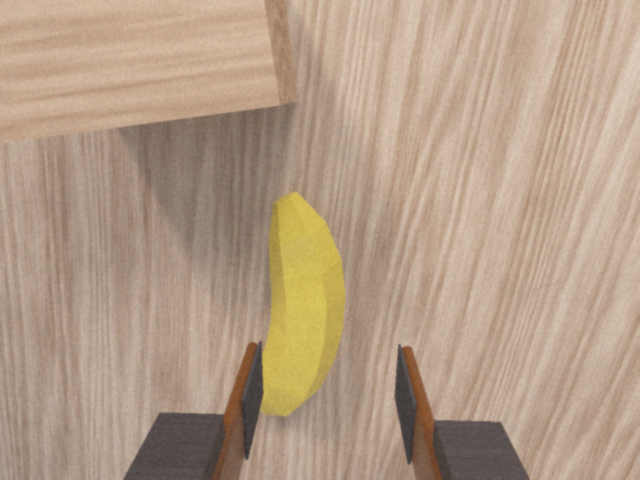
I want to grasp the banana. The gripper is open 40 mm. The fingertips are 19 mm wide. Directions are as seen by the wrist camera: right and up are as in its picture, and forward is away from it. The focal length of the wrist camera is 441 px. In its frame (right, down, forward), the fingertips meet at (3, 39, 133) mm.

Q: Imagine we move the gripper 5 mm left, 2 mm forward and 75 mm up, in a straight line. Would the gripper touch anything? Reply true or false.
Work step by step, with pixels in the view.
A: Path of the gripper's tip: (329, 369) to (312, 120)
Height above the table: 72 mm to 46 mm
After 70 mm, a finger hits the wooden block at (224, 111).
Answer: true

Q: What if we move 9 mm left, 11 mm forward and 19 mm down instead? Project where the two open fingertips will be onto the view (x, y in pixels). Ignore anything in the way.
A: (239, 415) and (362, 418)
